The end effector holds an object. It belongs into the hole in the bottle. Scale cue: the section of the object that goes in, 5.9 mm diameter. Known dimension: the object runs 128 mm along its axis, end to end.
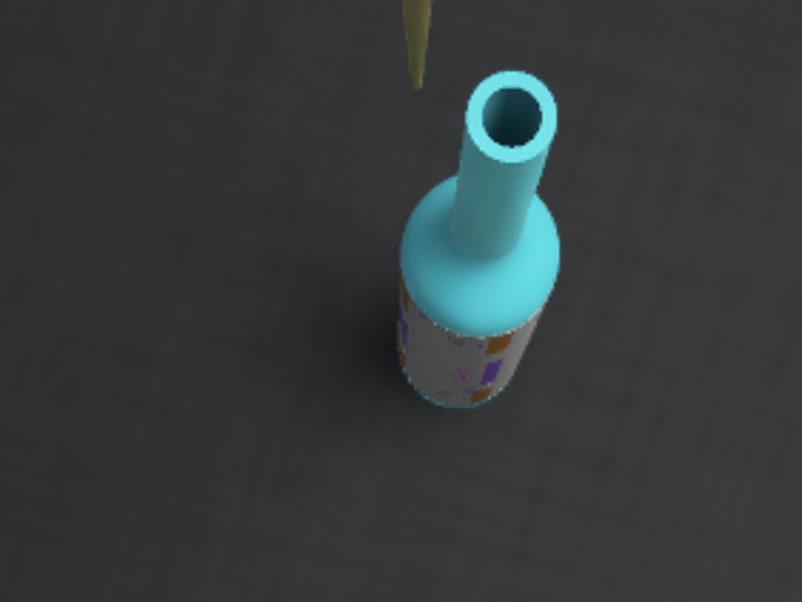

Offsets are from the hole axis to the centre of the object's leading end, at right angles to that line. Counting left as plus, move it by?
-12.7 mm
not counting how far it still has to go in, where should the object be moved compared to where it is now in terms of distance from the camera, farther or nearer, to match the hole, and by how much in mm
farther, 2.4 mm
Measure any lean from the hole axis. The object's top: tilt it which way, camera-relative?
Toward the camera.
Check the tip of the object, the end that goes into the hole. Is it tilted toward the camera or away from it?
Toward the camera
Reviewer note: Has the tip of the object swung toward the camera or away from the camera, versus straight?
The tip has swung 2° toward the camera.
